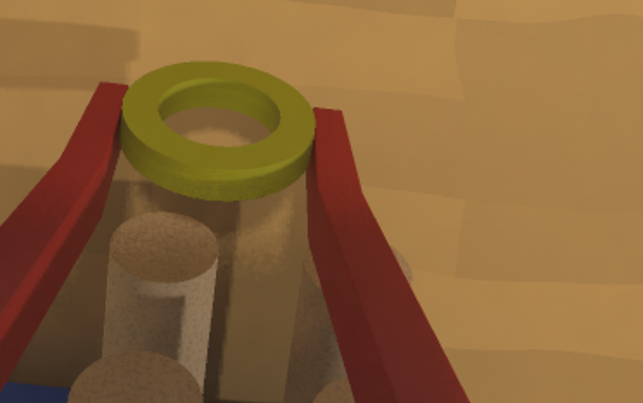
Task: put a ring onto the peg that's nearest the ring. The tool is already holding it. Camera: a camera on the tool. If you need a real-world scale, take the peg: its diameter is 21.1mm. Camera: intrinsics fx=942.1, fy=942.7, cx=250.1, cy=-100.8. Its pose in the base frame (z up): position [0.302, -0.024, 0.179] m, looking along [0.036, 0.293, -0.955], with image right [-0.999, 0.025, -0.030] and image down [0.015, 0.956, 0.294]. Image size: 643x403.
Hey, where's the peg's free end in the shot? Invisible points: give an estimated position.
(164, 245)

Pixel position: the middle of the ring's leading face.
(215, 141)

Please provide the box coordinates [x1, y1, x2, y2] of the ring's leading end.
[119, 90, 309, 202]

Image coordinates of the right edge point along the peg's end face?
(218, 250)

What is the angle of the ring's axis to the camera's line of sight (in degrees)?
56

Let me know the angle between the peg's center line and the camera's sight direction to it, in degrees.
52

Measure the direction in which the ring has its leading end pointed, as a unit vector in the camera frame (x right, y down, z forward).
[-0.12, 0.94, 0.33]

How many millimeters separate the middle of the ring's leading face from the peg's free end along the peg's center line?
27.0 mm

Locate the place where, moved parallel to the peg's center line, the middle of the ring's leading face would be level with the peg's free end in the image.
(202, 265)

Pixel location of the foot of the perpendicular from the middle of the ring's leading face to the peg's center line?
(175, 123)

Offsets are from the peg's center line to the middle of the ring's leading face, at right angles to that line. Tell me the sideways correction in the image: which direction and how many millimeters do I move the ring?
Left, 7.6 mm

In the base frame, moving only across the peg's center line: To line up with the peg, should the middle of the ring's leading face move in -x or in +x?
+x

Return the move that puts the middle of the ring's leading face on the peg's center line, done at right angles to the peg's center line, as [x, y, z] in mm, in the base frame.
[7.7, -1.0, -4.6]

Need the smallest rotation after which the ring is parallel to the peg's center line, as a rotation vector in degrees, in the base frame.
[2, 0, 1]

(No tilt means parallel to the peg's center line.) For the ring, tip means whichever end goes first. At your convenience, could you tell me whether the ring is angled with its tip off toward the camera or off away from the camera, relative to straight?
Away

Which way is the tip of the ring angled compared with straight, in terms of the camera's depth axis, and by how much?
Away from the camera, 2°

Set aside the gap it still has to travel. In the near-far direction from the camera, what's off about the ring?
It's too near the camera.

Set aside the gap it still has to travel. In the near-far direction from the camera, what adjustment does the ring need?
Move it farther from the camera.

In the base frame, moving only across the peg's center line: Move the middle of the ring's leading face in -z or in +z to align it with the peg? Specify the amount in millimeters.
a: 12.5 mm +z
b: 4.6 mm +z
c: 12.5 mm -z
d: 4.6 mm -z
d

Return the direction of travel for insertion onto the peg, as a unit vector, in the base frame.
[0.13, 0.99, 0.00]
